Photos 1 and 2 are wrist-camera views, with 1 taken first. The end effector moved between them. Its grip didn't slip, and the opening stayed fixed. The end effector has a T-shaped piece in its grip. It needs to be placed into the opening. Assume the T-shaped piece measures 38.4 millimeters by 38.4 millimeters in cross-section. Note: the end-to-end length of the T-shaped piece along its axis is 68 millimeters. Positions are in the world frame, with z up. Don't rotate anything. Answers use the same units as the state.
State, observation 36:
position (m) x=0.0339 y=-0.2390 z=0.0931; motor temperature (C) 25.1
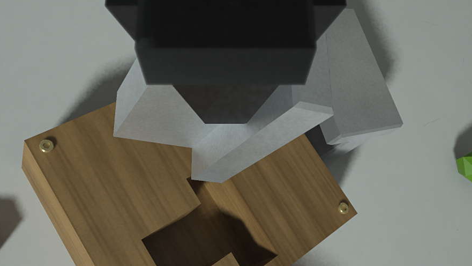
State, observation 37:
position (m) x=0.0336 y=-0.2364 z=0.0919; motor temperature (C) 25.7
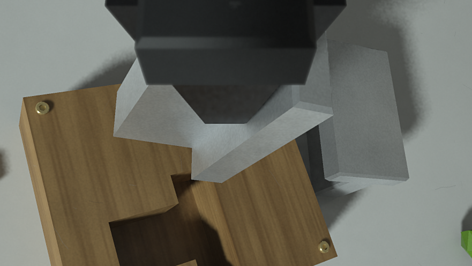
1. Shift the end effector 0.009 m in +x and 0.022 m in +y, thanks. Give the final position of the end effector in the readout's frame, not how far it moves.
x=0.0426 y=-0.2144 z=0.0919
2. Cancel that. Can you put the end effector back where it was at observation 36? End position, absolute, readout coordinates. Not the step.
x=0.0339 y=-0.2390 z=0.0931
